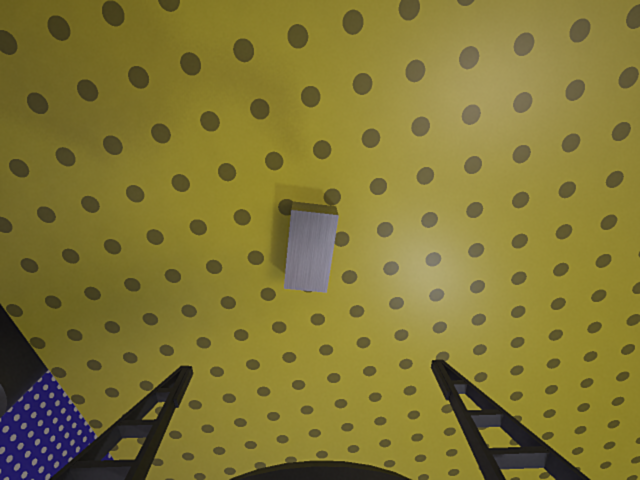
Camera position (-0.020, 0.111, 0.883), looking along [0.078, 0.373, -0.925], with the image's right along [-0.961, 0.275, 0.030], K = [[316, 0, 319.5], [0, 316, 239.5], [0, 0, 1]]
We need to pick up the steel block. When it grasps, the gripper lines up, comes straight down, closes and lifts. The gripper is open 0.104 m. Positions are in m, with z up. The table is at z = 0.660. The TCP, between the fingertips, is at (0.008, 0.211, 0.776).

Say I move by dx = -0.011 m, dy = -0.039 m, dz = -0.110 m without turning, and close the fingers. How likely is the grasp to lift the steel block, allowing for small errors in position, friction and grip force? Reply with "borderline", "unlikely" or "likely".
borderline

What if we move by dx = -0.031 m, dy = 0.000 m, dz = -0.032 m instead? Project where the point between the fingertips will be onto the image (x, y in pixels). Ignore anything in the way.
(369, 306)

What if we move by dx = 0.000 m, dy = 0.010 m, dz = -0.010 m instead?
(319, 366)
